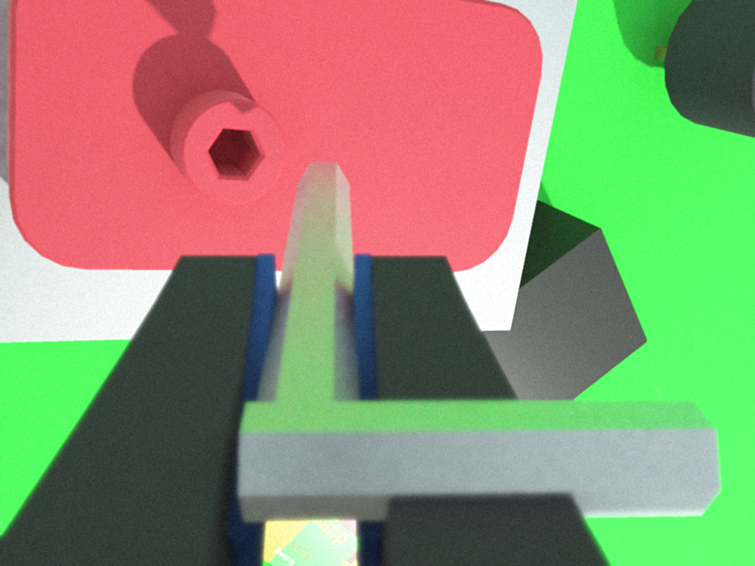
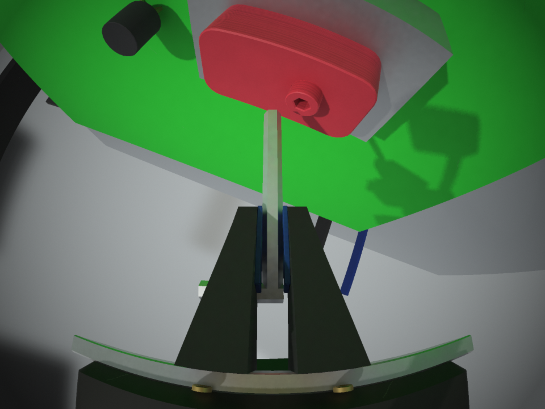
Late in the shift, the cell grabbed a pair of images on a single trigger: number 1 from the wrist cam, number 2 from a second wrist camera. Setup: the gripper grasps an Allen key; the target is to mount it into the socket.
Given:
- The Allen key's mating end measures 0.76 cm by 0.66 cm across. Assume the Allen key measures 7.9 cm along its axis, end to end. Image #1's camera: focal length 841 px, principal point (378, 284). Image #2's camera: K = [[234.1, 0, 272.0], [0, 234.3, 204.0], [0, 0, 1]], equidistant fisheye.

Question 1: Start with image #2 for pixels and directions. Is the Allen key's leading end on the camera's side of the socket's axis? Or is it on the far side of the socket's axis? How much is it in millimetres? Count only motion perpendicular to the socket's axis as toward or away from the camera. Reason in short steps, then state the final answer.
Image #2: tip at (272, 113), socket at (301, 104)
Image #1: tip at (323, 183), socket at (235, 153)
Let g be the gap along the axis, d the offset away from image #2's camera, and s the offset to the right in image #2
s ≈ -10.6 mm
In image #2 it looks 8.5 mm out along the axis: 0.77 g + 0.64 d + 0.04 s = 8.5
In image #1 it looks -4.9 mm across the axis (down is positive): -0.86 d + 0.51 s = -4.9
Solving: g = 12.1 mm, d = -0.6 mm
Final answer: camera's side, 0.6 mm

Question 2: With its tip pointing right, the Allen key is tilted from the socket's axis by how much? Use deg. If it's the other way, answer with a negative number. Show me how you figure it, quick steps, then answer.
Tip at (272, 113)
50 mm back along its center line: (272, 224)
If it were straight, that would be at (225, 215)
The difference has a component of 46.5 px right
At about 2.69 px/mm, that's 46.5 / 2.69 = 17.3 mm
Its tail end leans asin(17.3 / 50) = 20° that way, so its tip points left
Final answer: -20

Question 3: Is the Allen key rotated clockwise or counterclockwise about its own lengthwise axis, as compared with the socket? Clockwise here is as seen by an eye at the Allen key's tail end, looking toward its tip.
counterclockwise
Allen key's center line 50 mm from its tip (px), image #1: (314, 312)
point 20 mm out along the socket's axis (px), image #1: (272, 183)
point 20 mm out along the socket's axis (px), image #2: (288, 136)
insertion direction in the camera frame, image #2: [0.35, -0.90, 0.26]
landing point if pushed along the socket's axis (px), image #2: (281, 95)
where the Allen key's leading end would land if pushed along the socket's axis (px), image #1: (298, 165)

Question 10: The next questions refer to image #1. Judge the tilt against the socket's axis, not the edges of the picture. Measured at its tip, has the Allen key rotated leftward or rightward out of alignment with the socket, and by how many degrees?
Rightward, 21°

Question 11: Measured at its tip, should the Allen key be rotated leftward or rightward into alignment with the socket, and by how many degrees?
Leftward, 21°
